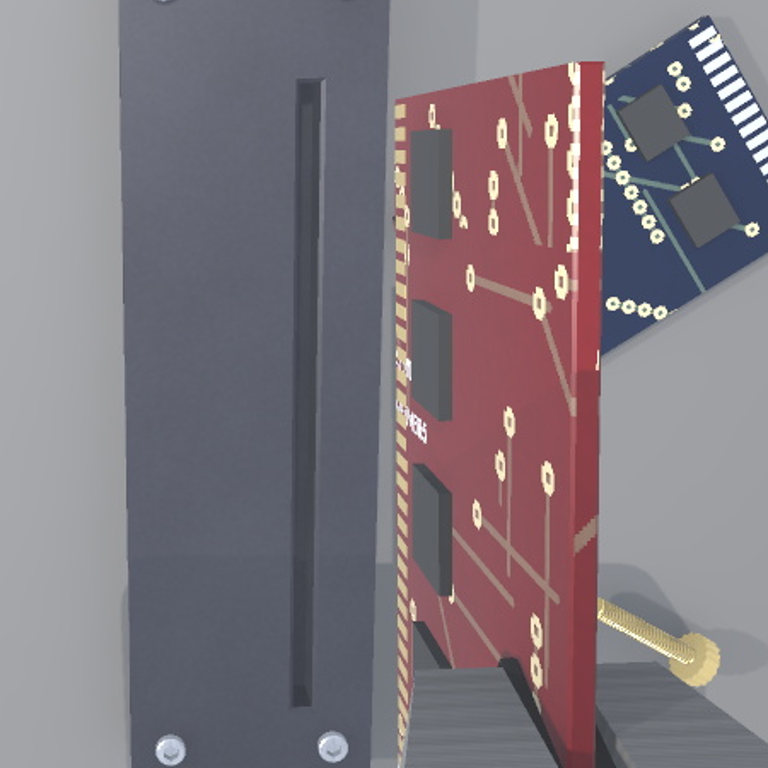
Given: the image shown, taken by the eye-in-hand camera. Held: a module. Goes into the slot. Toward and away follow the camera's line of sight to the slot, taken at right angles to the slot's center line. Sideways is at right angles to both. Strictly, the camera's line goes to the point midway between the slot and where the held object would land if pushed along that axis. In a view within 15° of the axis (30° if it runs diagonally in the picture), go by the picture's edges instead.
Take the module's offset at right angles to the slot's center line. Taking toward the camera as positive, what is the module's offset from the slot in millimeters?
-1.6 mm
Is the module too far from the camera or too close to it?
Too far from the camera, by 1.6 mm.
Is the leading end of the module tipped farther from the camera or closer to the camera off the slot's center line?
farther
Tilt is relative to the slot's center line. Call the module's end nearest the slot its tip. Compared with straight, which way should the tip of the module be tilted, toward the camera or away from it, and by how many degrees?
Toward the camera, 4°
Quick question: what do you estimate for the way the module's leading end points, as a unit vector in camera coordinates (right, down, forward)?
[0.02, -0.11, 0.99]
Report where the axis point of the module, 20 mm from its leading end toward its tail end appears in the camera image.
(468, 645)
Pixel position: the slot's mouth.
(306, 411)
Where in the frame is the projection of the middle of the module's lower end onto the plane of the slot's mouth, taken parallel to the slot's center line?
(320, 417)
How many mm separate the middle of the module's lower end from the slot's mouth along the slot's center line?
42.2 mm
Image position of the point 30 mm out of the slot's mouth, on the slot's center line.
(357, 496)
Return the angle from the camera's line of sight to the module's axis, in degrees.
24°
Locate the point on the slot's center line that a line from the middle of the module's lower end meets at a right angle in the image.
(386, 544)
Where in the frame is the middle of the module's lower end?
(405, 551)
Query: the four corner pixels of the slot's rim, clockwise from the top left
(299, 90), (321, 89), (312, 702), (292, 702)
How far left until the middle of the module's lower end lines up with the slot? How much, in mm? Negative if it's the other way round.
1.2
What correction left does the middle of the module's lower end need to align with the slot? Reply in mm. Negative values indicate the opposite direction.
1.2
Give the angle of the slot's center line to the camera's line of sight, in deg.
20°
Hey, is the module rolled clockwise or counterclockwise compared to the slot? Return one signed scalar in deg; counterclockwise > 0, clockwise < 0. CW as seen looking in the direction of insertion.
1
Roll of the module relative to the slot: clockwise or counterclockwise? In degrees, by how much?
counterclockwise, 1°
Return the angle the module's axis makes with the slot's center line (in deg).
4°
